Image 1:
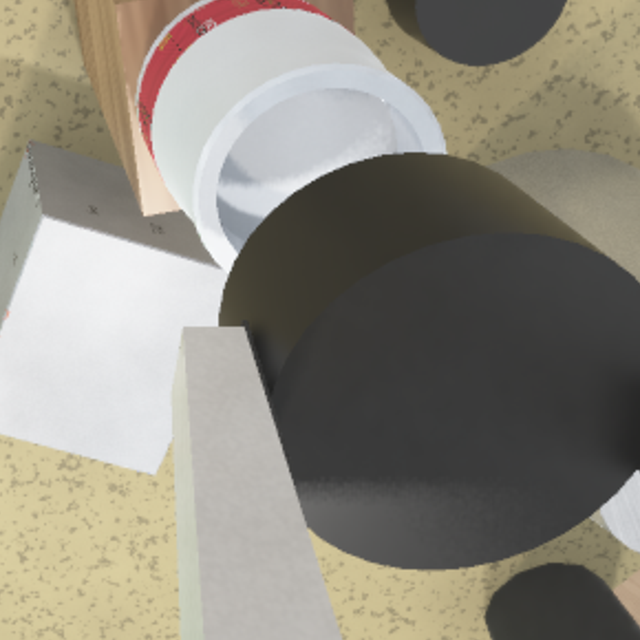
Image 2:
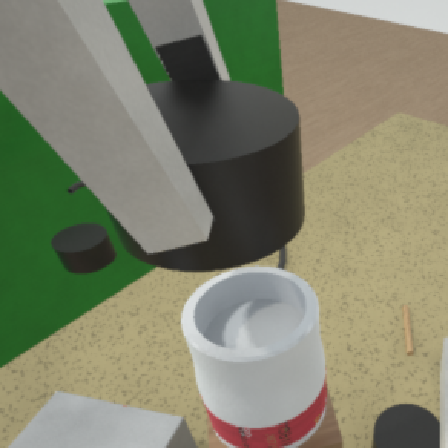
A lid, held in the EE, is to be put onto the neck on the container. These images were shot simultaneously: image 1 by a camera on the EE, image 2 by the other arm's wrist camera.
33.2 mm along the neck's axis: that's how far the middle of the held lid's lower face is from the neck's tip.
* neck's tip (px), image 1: x=320, y=188
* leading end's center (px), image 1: x=386, y=309
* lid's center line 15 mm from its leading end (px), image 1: x=429, y=366
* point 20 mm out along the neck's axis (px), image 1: x=362, y=238
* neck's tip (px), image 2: x=251, y=307
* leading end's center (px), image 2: x=215, y=215
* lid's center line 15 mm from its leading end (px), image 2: x=203, y=160
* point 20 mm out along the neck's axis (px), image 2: x=241, y=256
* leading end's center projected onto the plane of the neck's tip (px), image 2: x=236, y=306
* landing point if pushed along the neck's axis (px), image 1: x=313, y=215
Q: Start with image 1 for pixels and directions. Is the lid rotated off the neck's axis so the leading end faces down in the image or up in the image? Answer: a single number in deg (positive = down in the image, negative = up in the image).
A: 0.0
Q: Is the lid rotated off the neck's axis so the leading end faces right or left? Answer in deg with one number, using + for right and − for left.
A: 0.0
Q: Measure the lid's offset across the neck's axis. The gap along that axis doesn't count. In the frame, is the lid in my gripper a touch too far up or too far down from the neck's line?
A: down
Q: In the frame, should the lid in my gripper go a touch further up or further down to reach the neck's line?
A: up
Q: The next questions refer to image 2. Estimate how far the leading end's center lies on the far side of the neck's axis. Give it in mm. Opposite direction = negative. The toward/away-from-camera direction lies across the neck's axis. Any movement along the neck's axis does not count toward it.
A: 1.6
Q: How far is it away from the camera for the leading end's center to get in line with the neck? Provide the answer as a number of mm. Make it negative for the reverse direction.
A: -1.6
